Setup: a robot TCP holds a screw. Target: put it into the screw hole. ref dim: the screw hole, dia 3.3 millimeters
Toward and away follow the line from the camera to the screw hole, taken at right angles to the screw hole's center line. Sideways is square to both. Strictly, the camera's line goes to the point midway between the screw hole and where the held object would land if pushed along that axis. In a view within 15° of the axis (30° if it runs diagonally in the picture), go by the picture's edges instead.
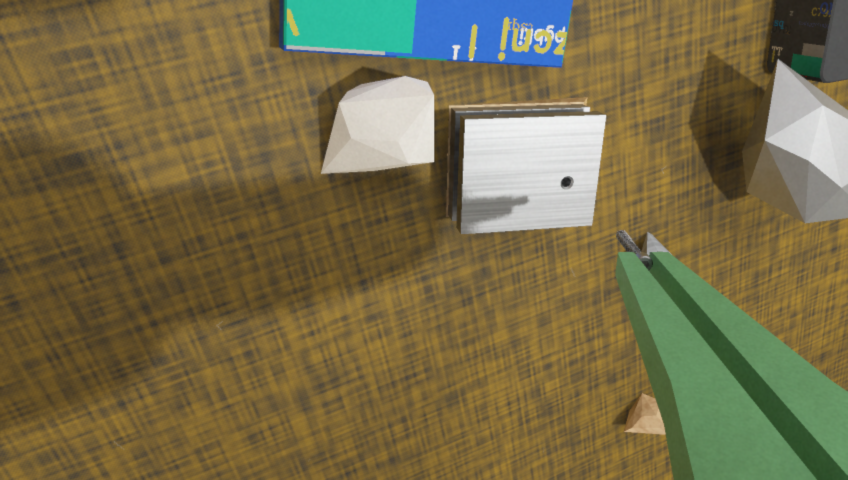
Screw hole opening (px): (567, 182)
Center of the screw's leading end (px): (621, 234)
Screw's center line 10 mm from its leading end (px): (632, 249)
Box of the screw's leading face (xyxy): [615, 229, 626, 239]
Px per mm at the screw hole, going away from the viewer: 2.6
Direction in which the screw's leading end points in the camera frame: [-0.01, -0.39, 0.92]
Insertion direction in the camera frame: [-0.20, -0.39, 0.90]
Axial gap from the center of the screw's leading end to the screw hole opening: 38 mm
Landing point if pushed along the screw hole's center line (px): (566, 190)
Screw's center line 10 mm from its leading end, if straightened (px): (639, 249)
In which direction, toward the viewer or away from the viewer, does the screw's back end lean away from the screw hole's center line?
Toward
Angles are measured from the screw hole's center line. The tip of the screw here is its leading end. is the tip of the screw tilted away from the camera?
yes
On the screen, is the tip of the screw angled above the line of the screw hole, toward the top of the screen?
Yes
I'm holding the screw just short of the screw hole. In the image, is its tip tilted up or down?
Up
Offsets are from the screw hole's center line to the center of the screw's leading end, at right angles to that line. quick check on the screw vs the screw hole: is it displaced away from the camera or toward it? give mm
away from the camera, 2 mm
